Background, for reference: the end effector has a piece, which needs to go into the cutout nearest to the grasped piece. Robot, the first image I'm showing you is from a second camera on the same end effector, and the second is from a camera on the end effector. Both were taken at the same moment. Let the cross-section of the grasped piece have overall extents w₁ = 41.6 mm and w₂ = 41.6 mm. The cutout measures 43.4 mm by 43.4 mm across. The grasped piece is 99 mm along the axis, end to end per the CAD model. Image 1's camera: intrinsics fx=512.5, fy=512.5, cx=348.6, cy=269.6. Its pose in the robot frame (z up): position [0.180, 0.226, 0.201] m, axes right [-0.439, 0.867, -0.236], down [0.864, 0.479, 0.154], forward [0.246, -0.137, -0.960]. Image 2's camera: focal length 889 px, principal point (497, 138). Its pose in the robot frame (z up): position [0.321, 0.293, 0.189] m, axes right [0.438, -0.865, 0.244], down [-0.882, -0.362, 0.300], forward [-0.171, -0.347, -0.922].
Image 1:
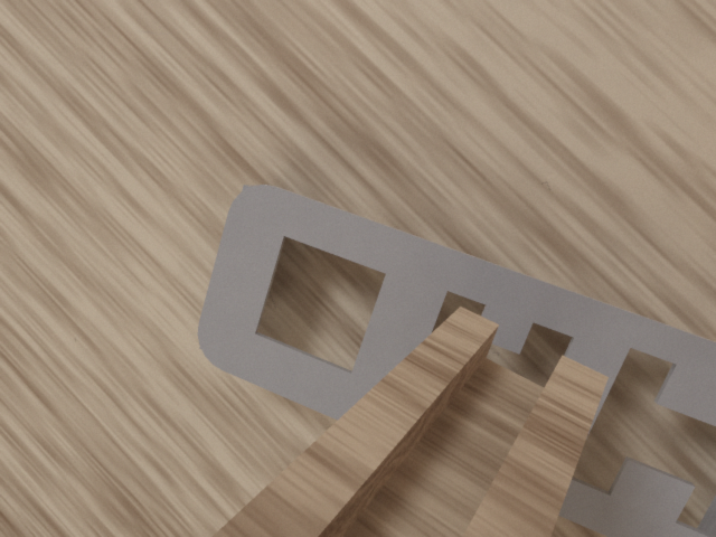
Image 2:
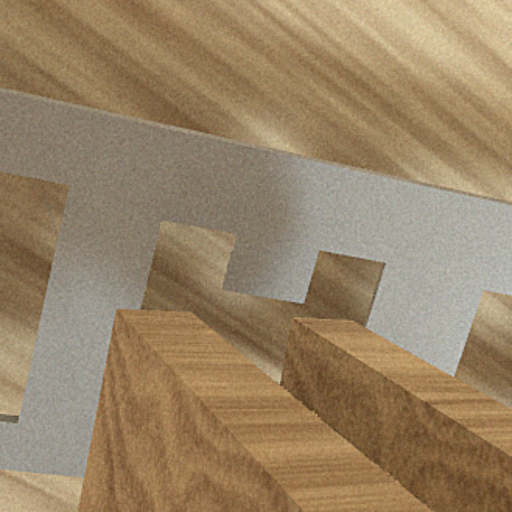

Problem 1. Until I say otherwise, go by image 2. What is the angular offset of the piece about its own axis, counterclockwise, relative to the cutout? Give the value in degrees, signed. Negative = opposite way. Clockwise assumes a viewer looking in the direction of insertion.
1

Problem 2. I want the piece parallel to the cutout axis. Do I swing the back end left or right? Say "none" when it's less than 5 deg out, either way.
Left

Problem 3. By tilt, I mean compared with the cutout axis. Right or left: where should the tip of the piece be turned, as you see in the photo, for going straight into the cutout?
right

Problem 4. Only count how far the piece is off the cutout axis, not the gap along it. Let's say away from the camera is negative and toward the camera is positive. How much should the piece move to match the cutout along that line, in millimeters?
+3.1 mm

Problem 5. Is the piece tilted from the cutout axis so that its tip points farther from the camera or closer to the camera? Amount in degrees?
14 deg farther

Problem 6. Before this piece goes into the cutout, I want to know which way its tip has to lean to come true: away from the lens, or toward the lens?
Toward the lens
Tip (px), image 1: (506, 394)
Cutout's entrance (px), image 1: (485, 370)
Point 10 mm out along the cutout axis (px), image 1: (486, 381)
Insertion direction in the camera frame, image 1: [0.24, -0.15, 0.96]
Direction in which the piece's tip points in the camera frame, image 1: [0.56, -0.31, 0.77]
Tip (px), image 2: (219, 433)
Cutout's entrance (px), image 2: (251, 340)
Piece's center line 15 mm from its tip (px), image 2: (248, 466)
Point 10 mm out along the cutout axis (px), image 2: (250, 367)
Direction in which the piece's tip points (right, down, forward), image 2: [-0.57, -0.07, 0.82]
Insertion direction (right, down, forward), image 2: [-0.24, -0.30, 0.92]
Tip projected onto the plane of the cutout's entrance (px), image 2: (225, 354)
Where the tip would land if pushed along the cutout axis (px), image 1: (501, 365)
